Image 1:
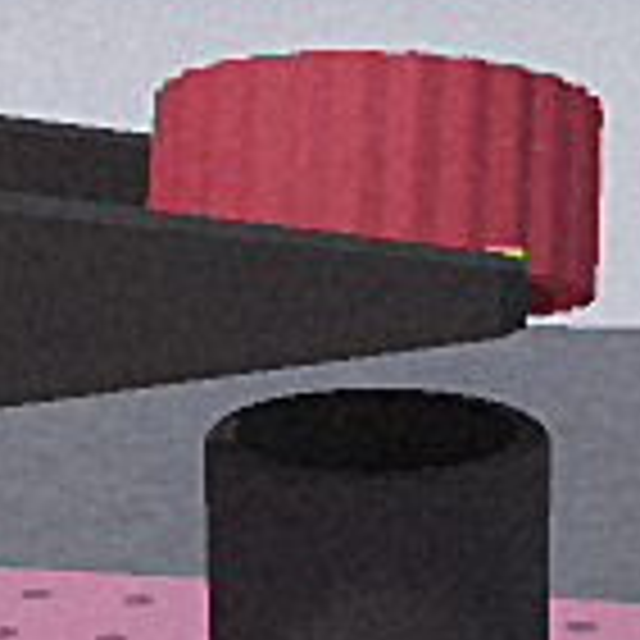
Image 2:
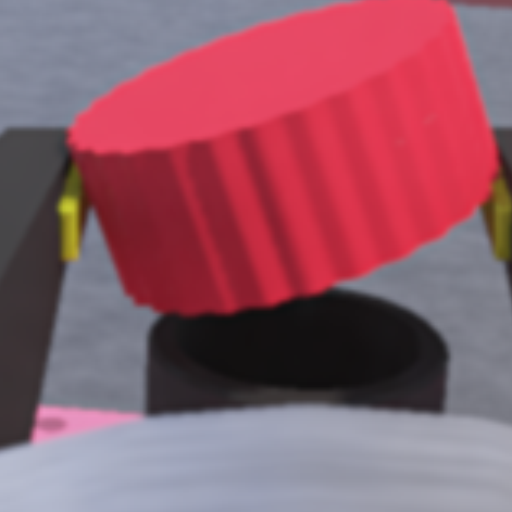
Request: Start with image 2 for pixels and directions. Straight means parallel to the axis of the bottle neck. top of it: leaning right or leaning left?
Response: left
